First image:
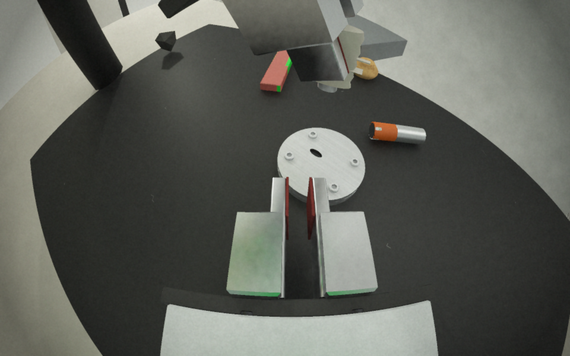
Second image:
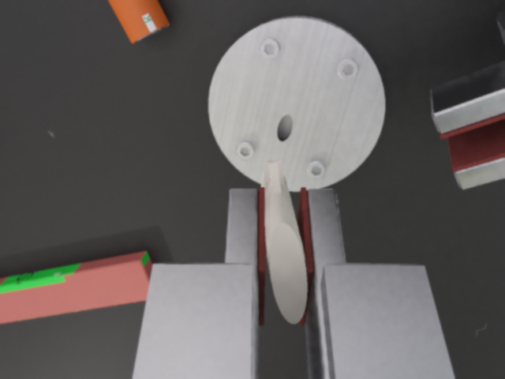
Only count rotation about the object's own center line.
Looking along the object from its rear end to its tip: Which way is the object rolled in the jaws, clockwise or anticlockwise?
anticlockwise
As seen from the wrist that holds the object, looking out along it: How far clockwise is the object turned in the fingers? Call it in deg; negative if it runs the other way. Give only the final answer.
-7
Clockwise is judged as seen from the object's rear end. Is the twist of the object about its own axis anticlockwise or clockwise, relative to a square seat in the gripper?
anticlockwise
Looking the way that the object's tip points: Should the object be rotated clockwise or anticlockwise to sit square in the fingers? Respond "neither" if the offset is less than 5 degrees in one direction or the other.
clockwise
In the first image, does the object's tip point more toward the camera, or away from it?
away
